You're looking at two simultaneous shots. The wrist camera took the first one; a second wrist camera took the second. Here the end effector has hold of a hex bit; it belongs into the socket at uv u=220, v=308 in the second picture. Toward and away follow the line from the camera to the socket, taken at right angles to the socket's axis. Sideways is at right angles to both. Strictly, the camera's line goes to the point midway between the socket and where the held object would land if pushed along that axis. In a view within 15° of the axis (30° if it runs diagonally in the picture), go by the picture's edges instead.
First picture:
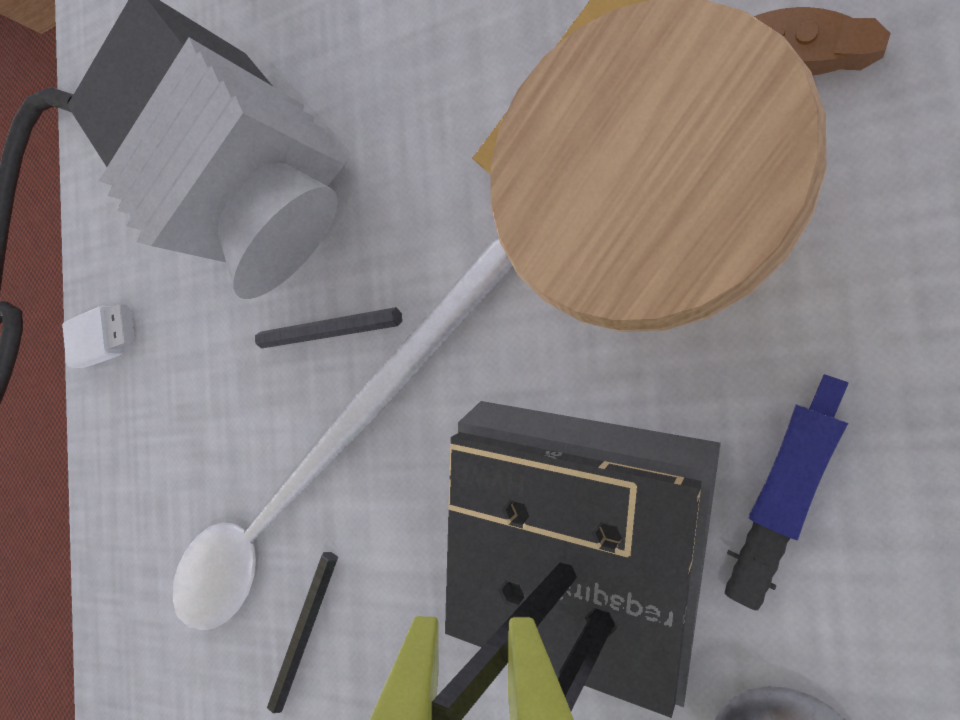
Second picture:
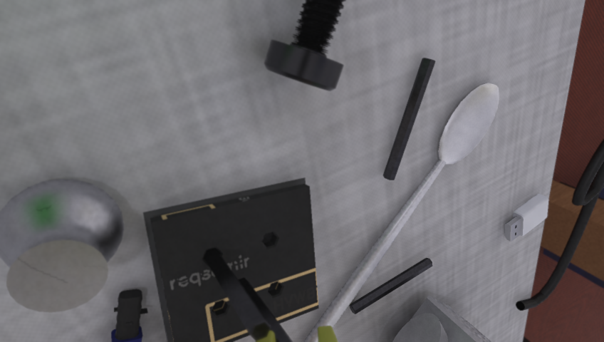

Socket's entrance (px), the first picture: [608, 537]
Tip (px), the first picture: [565, 573]
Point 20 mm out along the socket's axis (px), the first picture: [577, 584]
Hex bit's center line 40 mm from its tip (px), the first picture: [475, 678]
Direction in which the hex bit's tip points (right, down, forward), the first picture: [0.47, -0.10, 0.88]
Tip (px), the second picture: [241, 283]
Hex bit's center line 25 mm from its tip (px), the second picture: [271, 327]
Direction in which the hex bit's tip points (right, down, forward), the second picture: [-0.48, -0.25, 0.84]
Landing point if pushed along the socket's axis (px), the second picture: [238, 279]
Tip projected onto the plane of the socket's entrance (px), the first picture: [570, 566]
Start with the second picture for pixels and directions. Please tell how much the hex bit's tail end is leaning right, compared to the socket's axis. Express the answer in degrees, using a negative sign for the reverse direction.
0.0
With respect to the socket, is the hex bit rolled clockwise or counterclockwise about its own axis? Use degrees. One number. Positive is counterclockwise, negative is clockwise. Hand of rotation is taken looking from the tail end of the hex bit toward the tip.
1.7
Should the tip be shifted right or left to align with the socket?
Left
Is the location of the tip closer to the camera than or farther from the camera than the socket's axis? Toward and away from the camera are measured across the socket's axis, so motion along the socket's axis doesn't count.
Closer
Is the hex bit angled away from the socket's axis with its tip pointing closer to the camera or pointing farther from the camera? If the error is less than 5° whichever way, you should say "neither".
neither
